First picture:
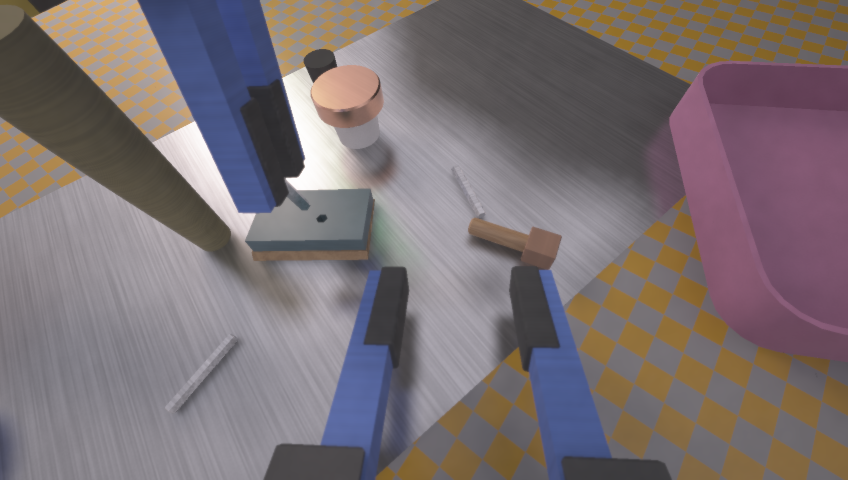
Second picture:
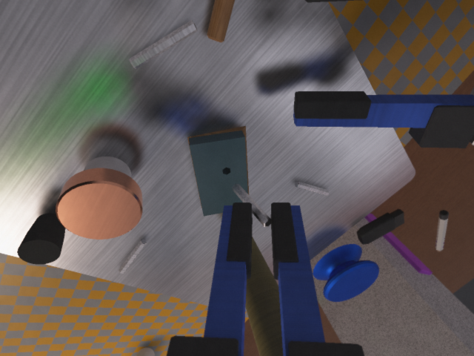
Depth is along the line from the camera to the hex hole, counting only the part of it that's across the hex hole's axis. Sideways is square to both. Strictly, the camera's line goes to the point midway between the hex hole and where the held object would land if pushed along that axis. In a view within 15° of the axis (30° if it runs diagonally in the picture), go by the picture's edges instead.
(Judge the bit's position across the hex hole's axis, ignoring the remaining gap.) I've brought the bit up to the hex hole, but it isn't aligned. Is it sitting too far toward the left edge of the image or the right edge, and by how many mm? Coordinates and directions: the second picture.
The right edge, 3 mm
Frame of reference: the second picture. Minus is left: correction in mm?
-3 mm
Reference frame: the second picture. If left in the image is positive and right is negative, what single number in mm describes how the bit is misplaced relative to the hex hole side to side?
-3 mm
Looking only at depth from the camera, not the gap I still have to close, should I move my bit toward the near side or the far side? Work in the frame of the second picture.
Toward the near side.
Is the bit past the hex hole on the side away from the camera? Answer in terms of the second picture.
Yes
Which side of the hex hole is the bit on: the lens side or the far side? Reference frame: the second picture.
the far side
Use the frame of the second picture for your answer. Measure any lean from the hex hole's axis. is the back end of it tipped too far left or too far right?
right
